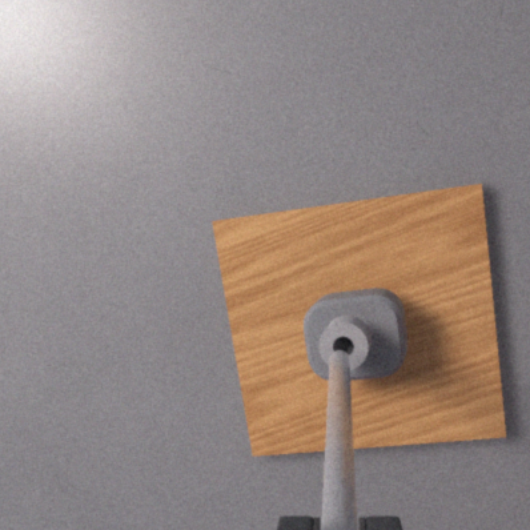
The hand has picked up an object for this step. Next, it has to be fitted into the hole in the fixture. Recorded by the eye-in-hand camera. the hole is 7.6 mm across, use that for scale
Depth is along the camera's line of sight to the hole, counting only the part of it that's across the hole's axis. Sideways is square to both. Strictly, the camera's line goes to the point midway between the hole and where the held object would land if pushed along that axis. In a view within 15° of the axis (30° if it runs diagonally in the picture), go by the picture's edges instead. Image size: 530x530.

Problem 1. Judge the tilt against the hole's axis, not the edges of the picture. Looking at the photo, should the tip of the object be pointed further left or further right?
It should be pointed further right.
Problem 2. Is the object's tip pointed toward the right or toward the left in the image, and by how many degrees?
Toward the left, 8°
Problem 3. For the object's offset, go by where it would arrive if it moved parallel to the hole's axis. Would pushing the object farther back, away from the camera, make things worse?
Yes
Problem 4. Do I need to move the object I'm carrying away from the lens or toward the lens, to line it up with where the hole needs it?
I need to move it toward the lens.
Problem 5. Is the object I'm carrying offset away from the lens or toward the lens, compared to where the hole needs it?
It's offset away from the lens.
